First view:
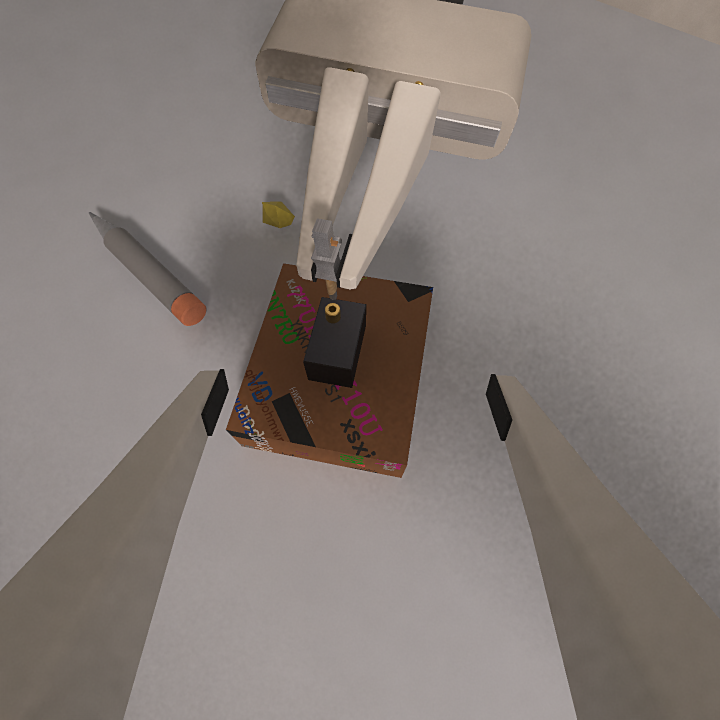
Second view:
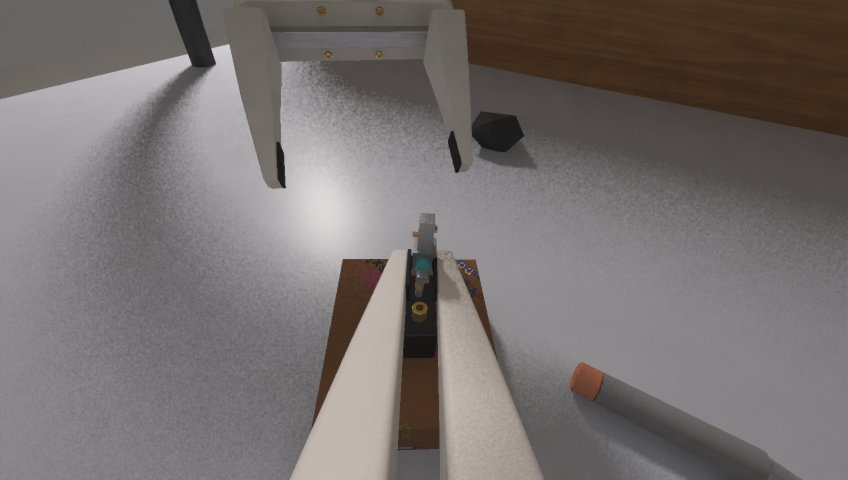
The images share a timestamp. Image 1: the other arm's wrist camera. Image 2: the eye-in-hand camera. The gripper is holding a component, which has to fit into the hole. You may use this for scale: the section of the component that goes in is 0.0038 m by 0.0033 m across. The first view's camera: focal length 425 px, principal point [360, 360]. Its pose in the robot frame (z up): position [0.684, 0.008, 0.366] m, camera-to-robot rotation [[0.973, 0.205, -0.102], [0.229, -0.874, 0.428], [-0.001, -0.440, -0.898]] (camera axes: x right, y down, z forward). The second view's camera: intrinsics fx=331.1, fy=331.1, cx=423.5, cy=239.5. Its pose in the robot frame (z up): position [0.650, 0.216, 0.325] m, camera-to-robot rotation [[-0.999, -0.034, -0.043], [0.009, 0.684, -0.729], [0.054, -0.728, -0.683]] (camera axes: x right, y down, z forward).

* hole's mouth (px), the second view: [419, 307]
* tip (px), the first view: [333, 297]
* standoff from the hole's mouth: 10.7 mm
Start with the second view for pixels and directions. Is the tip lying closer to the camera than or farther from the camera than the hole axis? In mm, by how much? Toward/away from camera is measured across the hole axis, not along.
closer, 0.1 mm
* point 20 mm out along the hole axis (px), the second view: [421, 281]
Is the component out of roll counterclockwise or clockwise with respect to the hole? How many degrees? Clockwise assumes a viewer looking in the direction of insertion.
Unclear from this view: probably between 13 degrees clockwise and 23 degrees counterclockwise. A closer look or another angle would help.
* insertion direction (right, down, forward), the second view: [-0.05, 0.73, 0.68]
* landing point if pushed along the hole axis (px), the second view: [417, 307]
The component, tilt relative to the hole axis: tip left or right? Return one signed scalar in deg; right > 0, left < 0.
-2
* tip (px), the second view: [418, 294]
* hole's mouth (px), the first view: [332, 309]
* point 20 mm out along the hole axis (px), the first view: [329, 285]
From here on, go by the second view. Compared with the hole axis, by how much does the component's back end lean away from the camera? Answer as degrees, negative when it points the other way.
1
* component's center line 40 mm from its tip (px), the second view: [425, 232]
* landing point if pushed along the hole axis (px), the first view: [334, 309]
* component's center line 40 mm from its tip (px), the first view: [324, 238]
